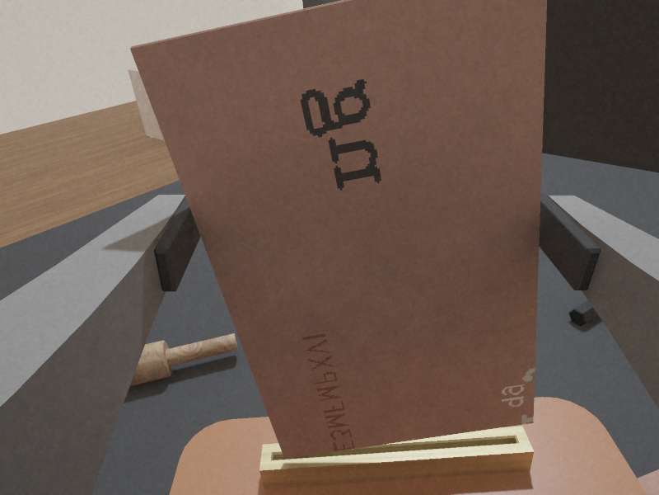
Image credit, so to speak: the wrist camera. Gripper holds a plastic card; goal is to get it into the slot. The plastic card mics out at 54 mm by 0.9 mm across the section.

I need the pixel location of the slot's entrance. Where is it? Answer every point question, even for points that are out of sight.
(393, 447)
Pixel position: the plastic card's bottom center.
(406, 440)
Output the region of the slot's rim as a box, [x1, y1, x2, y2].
[276, 436, 513, 458]
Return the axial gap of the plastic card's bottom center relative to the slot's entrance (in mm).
4.2 mm
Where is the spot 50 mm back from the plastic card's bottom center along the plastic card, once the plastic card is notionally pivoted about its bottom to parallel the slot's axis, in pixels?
(405, 238)
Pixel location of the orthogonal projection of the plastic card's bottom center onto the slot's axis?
(393, 435)
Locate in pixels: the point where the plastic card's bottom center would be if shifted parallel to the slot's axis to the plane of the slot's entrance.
(406, 452)
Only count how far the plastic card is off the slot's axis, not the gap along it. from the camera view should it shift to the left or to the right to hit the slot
to the left
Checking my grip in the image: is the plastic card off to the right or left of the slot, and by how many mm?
Right, 2.7 mm
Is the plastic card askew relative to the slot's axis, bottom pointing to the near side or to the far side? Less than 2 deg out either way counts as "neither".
neither
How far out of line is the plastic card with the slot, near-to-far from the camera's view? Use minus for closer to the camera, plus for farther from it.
-1.0 mm
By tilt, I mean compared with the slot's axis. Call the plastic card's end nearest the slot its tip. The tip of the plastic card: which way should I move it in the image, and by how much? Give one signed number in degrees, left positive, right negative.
6°
